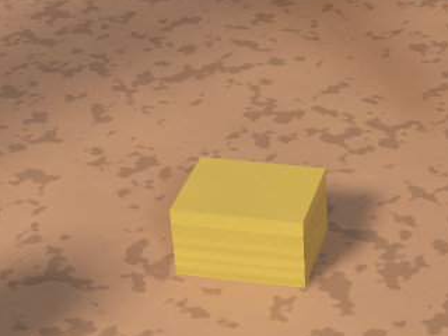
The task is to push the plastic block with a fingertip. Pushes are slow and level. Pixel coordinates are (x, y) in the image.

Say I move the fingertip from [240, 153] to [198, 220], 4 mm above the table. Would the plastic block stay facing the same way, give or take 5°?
No
